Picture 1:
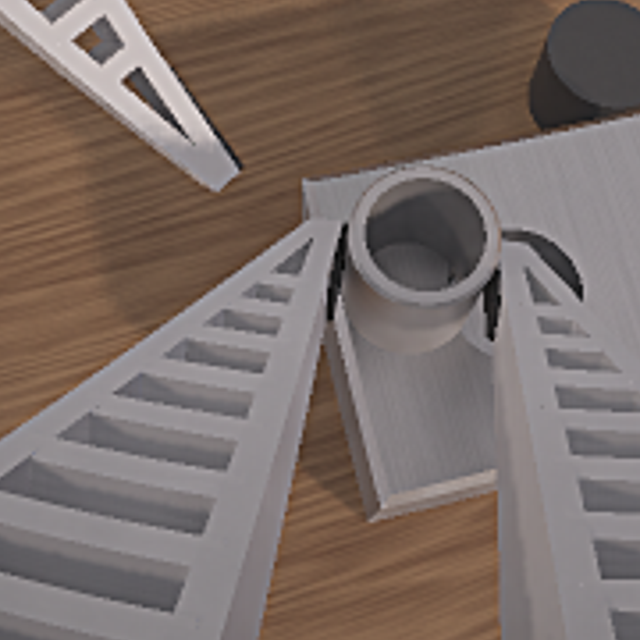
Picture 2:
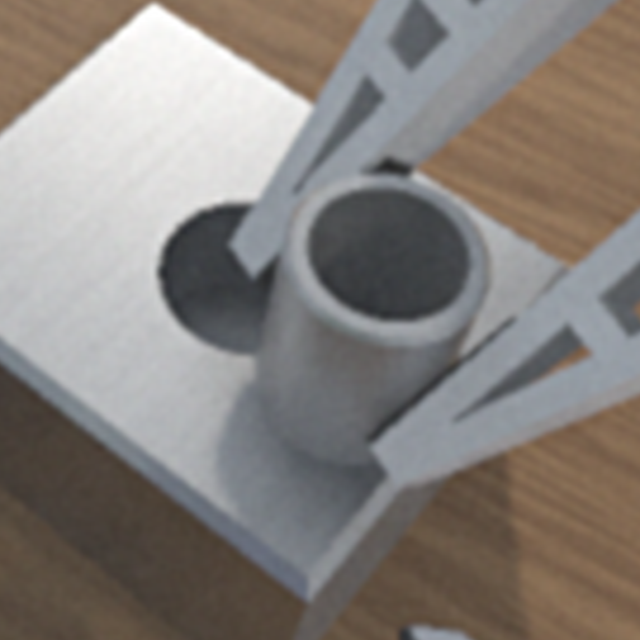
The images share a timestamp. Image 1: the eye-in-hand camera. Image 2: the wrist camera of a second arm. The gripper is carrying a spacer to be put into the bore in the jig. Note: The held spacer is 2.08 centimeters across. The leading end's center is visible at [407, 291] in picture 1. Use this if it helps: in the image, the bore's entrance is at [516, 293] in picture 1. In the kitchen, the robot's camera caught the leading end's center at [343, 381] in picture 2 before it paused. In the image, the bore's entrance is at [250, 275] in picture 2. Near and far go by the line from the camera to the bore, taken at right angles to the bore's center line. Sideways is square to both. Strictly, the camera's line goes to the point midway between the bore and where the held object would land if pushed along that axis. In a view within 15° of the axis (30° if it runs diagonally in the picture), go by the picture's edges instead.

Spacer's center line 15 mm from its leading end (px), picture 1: [417, 261]
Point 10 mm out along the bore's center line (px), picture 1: [528, 274]
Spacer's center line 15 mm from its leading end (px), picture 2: [367, 313]
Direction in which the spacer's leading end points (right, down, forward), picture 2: [-0.02, 0.57, 0.82]
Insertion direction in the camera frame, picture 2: [-0.02, 0.57, 0.82]
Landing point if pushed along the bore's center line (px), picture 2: [343, 382]
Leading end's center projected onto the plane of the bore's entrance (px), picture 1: [407, 291]
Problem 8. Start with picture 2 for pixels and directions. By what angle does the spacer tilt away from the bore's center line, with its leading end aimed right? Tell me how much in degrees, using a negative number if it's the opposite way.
0.0
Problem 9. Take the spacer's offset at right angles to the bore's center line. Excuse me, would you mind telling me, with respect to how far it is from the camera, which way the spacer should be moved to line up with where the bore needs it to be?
Farther from the camera
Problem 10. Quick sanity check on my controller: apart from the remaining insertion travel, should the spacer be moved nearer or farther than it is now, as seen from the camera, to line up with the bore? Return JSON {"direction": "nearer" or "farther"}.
{"direction": "farther"}
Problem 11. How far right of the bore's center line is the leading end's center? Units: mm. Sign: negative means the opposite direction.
13.7
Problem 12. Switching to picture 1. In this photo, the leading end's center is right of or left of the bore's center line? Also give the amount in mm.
15.7 mm left
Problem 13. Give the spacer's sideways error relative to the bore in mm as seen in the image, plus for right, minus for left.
-15.7 mm
